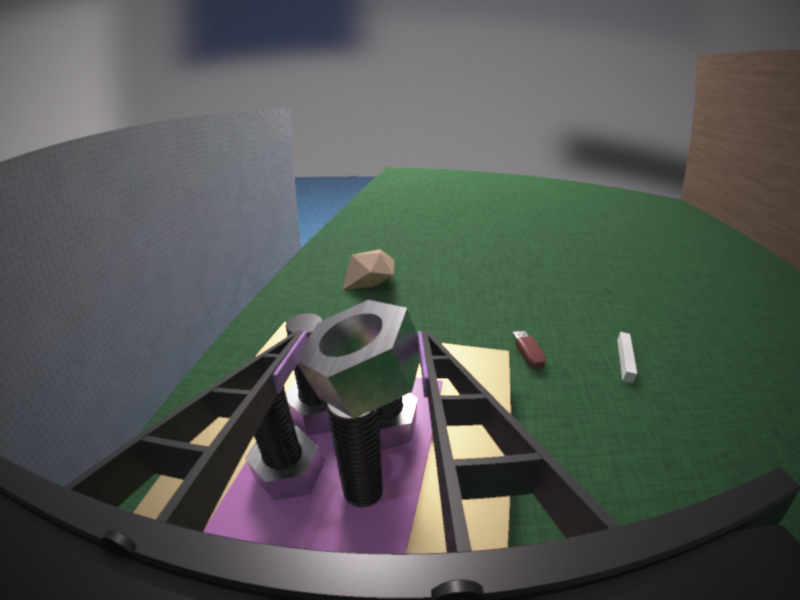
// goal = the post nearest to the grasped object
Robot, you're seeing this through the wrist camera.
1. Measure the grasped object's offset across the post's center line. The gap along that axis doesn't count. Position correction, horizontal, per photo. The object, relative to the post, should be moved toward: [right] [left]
Left
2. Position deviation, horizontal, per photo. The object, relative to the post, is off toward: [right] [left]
Right
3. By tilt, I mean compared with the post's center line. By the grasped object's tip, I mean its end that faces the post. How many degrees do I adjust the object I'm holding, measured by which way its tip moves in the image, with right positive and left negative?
-19.3°
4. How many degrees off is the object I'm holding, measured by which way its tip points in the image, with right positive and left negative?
19.3°
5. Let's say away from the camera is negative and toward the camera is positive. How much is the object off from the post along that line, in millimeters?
+8.7 mm
